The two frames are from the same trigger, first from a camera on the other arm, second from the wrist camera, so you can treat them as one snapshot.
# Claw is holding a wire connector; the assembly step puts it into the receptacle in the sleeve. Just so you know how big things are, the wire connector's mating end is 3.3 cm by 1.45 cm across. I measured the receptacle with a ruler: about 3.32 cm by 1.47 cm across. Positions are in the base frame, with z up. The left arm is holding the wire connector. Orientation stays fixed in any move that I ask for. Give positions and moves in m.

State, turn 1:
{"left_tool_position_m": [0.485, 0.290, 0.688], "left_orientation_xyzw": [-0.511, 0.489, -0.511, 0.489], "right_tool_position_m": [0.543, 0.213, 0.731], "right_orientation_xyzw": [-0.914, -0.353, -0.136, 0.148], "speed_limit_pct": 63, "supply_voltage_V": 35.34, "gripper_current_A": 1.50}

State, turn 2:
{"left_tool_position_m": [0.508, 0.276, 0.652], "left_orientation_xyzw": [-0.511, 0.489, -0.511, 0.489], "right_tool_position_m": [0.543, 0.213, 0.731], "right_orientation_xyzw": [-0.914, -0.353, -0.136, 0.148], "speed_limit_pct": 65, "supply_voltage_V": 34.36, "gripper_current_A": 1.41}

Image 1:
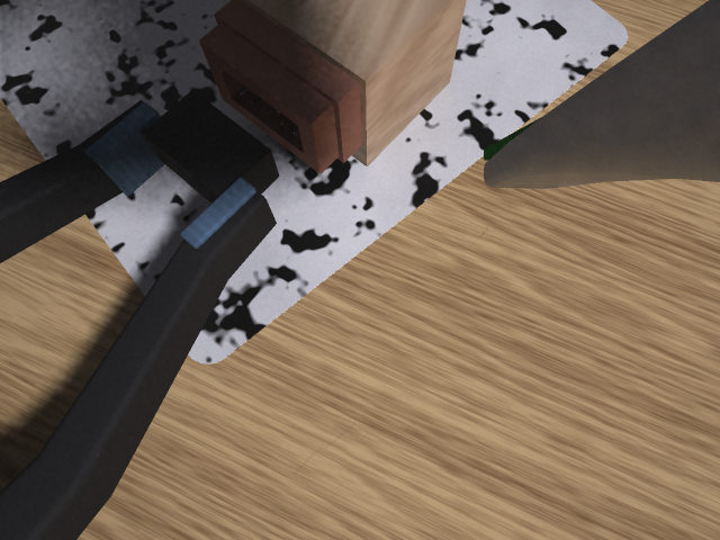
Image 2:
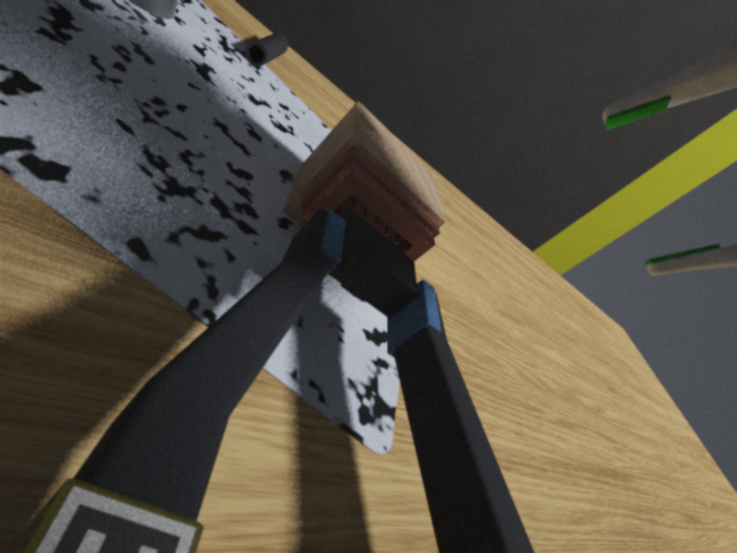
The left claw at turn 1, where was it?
[0.485, 0.290, 0.688]
